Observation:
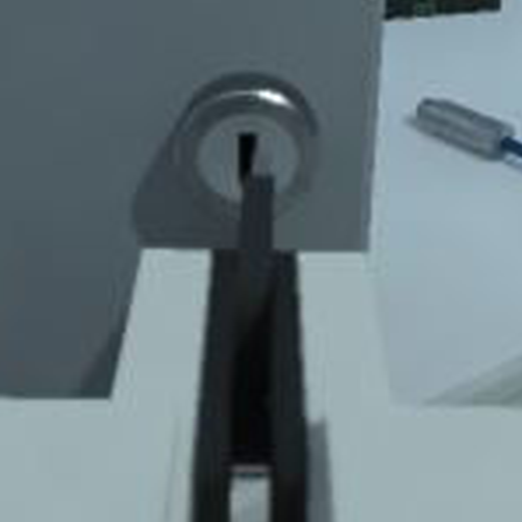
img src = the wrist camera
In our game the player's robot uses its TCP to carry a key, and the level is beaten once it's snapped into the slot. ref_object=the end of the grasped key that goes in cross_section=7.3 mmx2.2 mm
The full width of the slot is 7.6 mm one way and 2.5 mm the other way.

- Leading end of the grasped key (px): (262, 167)
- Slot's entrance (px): (247, 158)
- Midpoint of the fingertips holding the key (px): (252, 344)
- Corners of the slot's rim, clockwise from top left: (238, 132), (257, 132), (256, 183), (238, 183)
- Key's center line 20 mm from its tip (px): (258, 255)
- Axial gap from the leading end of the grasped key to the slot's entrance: 4.4 mm
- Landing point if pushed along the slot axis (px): (262, 151)
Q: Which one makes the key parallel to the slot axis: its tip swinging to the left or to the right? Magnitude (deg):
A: Left, 1°
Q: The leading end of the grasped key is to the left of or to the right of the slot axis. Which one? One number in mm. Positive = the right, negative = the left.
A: 2.0
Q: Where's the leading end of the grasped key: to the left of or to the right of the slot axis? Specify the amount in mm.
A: Right, 2.0 mm
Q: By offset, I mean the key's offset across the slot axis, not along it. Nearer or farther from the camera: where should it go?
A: farther
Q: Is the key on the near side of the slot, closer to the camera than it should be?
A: Yes
